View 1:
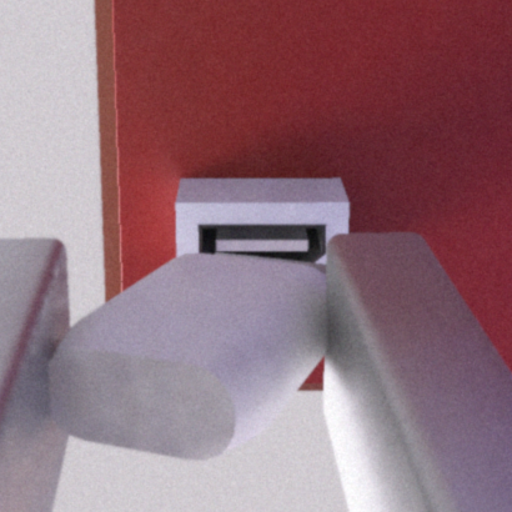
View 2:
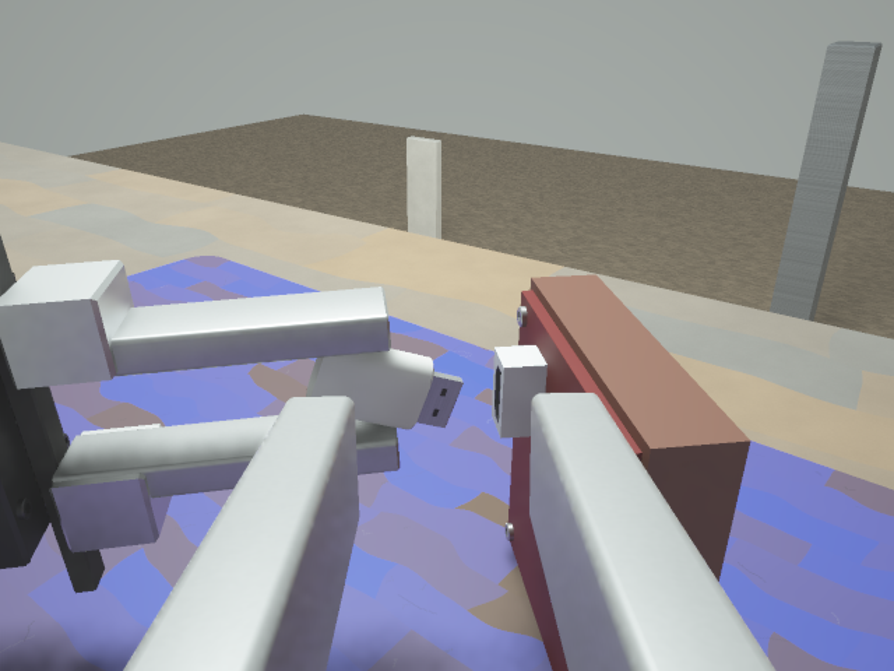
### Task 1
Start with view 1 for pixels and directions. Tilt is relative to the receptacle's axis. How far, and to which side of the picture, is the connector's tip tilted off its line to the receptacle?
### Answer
19° to the right

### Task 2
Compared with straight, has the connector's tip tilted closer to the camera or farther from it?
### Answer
Farther from the camera.

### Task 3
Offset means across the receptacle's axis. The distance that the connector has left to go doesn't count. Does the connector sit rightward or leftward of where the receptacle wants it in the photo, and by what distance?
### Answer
Rightward, 1.4 mm

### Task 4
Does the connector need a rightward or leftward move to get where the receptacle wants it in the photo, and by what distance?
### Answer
Leftward, 1.4 mm
